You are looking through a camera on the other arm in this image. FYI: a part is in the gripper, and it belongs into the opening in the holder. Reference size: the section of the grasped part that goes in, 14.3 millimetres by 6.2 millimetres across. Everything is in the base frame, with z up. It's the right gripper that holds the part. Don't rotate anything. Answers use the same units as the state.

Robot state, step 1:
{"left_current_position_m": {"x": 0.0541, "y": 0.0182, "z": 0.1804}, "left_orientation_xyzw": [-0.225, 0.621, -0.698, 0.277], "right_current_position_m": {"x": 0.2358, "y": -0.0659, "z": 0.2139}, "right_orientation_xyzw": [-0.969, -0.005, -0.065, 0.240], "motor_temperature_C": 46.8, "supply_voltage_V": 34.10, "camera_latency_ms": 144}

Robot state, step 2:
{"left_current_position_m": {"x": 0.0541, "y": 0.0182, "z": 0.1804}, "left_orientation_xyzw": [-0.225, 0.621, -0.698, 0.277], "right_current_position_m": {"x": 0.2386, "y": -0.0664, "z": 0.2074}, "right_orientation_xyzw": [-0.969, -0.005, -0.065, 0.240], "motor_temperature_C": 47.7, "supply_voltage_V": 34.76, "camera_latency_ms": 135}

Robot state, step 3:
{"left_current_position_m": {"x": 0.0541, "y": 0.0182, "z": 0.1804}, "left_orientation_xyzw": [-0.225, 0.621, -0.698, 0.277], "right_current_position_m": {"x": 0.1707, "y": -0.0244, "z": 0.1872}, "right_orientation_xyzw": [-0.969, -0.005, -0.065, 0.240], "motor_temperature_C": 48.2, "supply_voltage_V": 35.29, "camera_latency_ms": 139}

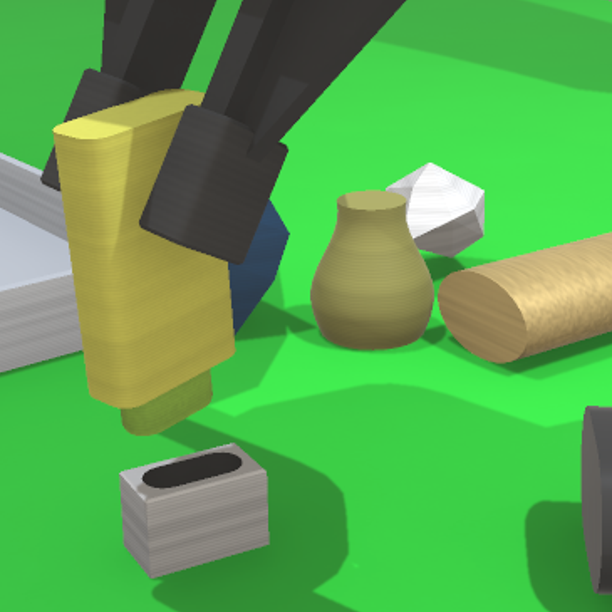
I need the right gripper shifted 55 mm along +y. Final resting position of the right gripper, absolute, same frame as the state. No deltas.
{"x": 0.1707, "y": 0.0306, "z": 0.1872}
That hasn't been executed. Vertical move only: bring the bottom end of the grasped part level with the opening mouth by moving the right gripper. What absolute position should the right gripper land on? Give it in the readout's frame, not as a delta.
{"x": 0.1707, "y": -0.0244, "z": 0.1760}
